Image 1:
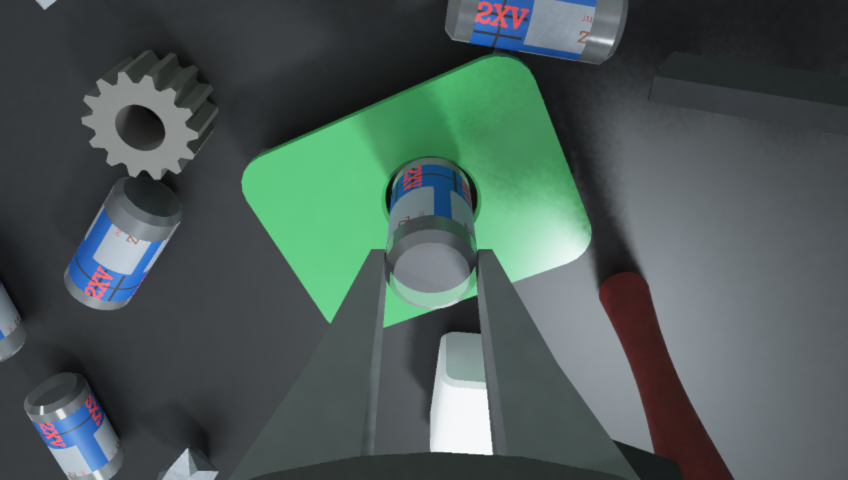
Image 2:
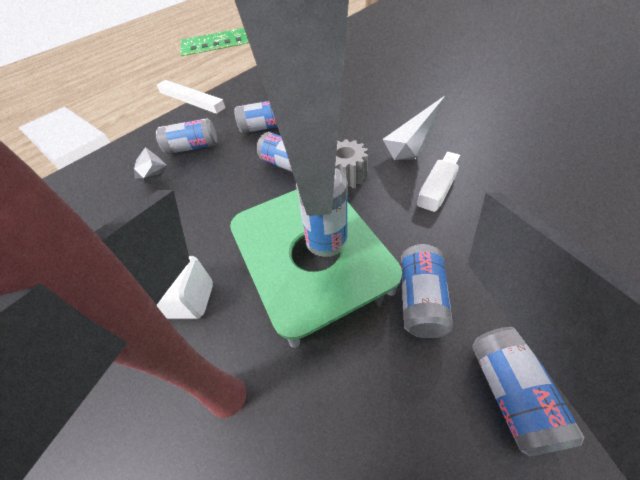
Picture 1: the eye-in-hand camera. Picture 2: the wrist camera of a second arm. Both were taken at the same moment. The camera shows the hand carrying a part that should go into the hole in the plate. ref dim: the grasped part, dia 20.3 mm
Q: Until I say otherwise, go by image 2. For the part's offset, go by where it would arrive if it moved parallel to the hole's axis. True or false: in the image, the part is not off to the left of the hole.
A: True
